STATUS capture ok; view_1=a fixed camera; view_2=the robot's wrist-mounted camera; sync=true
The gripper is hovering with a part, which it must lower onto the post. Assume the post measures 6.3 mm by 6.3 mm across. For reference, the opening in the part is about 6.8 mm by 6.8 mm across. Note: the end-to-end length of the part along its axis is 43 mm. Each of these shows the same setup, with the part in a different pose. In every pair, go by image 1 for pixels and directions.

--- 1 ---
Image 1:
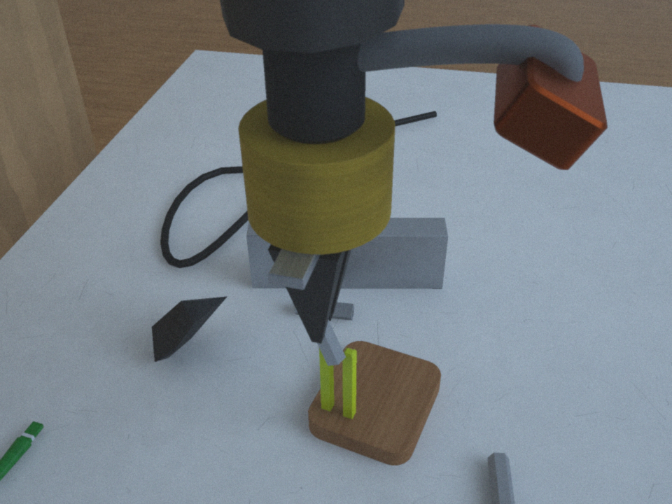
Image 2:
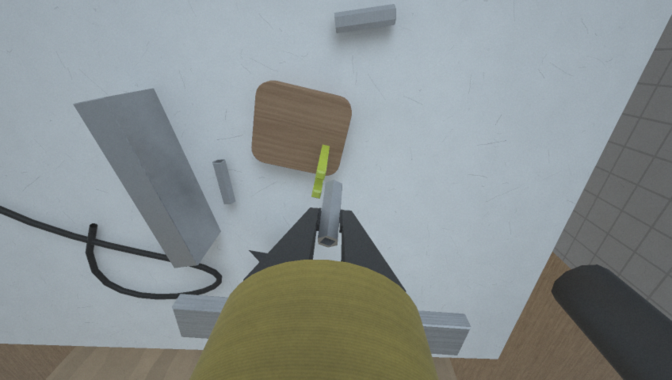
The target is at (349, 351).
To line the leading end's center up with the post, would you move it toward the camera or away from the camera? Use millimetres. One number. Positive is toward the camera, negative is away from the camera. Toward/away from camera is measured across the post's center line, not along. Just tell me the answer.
-8
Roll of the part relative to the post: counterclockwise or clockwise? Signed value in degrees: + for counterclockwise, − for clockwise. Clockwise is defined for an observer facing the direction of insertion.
-18
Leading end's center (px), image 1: (335, 358)
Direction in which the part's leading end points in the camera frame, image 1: [0.34, 0.81, 0.48]

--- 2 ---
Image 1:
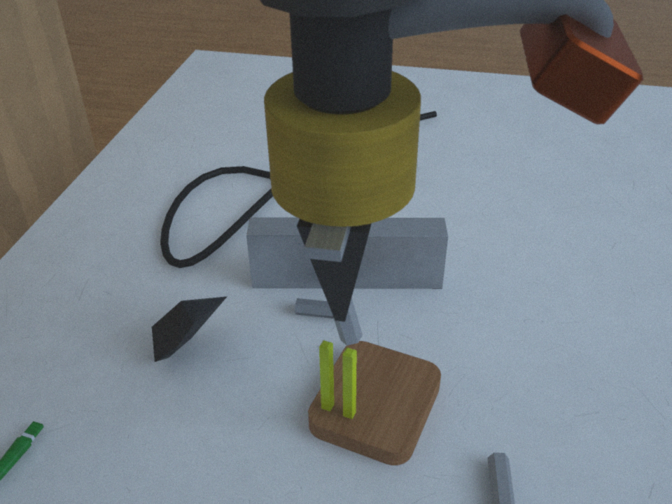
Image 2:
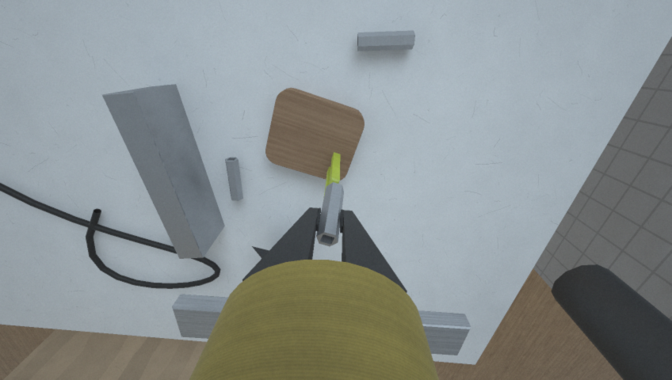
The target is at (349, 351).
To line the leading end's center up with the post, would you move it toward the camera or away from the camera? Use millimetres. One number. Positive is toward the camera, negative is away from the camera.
-1
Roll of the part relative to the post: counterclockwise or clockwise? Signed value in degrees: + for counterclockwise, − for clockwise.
-1
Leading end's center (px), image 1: (351, 338)
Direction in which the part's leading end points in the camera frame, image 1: [0.24, 0.82, 0.52]

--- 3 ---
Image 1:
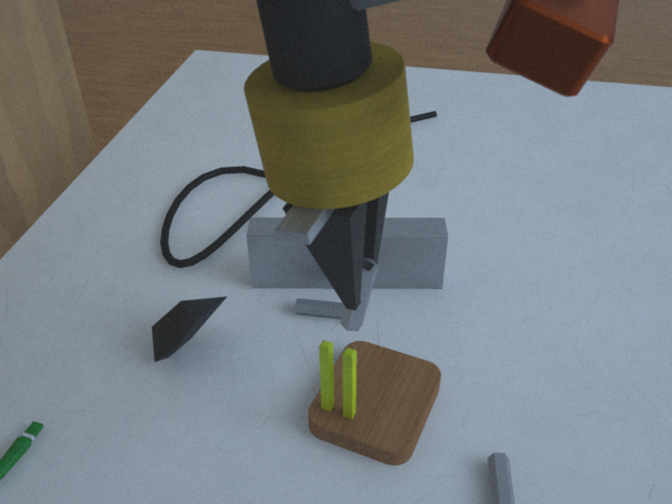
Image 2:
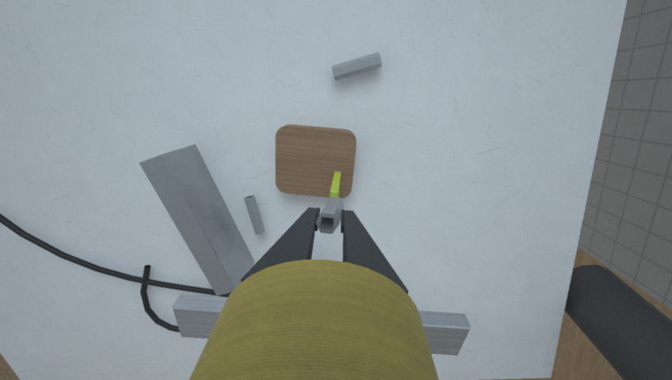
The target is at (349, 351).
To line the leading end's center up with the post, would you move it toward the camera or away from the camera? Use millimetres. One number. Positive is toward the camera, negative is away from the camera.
-3
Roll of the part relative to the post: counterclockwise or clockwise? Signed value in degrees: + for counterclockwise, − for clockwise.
0
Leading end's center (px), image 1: (351, 324)
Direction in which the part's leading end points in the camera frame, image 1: [-0.16, 0.76, 0.63]

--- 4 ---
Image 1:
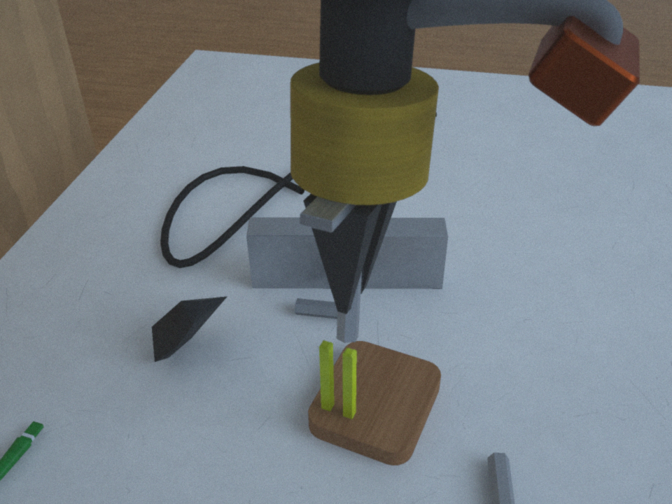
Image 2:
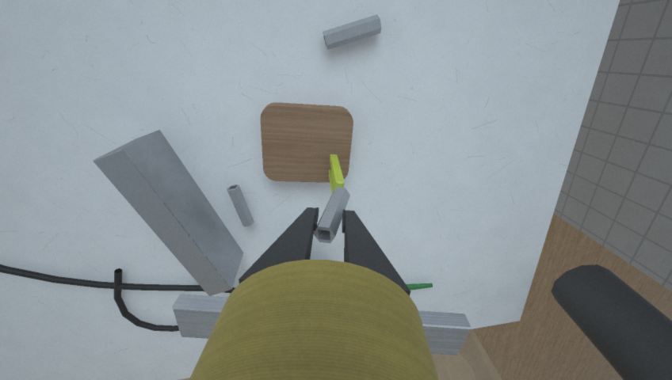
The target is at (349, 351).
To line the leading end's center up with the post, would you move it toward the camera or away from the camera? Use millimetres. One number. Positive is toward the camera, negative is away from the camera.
0
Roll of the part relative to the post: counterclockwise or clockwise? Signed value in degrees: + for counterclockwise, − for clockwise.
+7
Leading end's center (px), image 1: (347, 338)
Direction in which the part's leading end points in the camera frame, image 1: [-0.04, 0.94, 0.34]

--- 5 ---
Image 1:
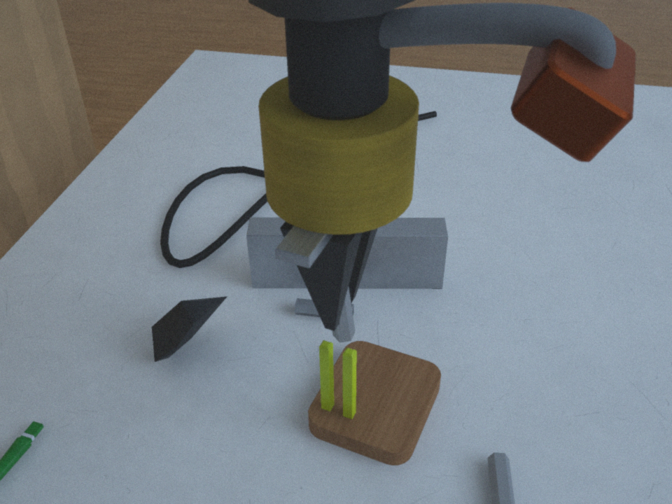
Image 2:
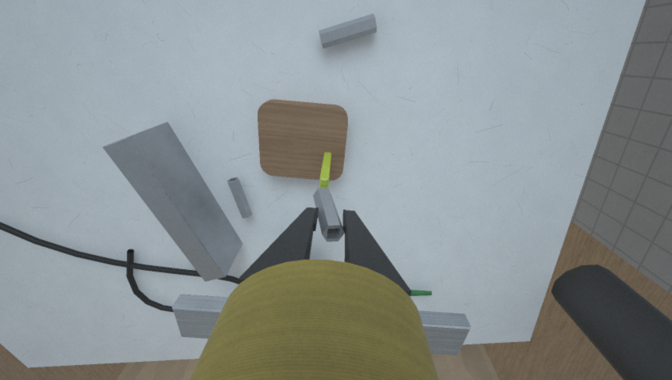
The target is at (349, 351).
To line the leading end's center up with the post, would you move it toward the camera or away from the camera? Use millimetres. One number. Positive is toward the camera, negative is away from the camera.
+1
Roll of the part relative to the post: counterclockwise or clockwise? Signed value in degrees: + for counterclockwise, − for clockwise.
0
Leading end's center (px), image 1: (344, 333)
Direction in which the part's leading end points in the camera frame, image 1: [0.11, 0.64, 0.76]
